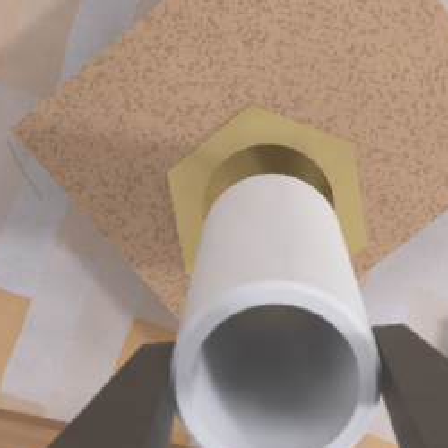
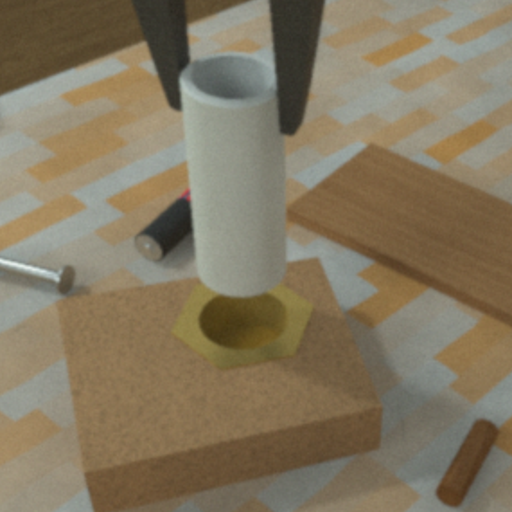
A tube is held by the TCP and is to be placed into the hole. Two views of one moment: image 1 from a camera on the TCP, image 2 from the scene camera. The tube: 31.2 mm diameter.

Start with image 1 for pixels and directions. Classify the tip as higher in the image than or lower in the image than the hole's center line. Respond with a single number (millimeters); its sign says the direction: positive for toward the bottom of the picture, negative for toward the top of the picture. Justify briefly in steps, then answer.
Tip at [271, 241], hole at [268, 209]
Gap along the axis ≈ 24.1 mm
Pushed straight in, it lands at [268, 214]
Its miss has a component of 5.5 px toward the bottom of the picture
Scale that way ≈ 3.9 px/mm
Offset = 5.5 / 3.9 = 1.4 mm
Final answer: +1.4
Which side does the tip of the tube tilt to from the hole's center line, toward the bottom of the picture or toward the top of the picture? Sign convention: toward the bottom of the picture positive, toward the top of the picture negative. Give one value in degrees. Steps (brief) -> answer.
Tip at [271, 241]
50 mm back along its center line: [273, 318]
If it were straight, that would be at [279, 322]
The difference has a component of 4.3 px toward the top of the picture
At about 5.41 px/mm, that's 4.3 / 5.41 = 0.8 mm
Its rear end leans asin(0.8 / 50) = 1° that way, so its tip points toward the bottom of the picture
Final answer: +1
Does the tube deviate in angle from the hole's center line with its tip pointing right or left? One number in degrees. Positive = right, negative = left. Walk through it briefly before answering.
Tip at [271, 241]
50 mm back along its center line: [273, 318]
If it were straight, that would be at [279, 322]
The difference has a component of 6.0 px left
At about 5.75 px/mm, that's 6.0 / 5.75 = 1.0 mm
Its rear end leans asin(1.0 / 50) = 1° that way, so its tip points right
Final answer: +1
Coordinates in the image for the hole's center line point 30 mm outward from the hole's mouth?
[271, 243]
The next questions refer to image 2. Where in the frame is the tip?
[242, 267]
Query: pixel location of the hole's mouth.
[244, 318]
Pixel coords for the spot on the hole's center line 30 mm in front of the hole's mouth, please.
[239, 256]
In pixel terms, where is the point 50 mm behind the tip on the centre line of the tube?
[236, 152]
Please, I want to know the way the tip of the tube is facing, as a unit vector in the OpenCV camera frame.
[-0.13, 0.71, 0.69]
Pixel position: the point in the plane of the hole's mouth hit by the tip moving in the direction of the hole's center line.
[245, 316]
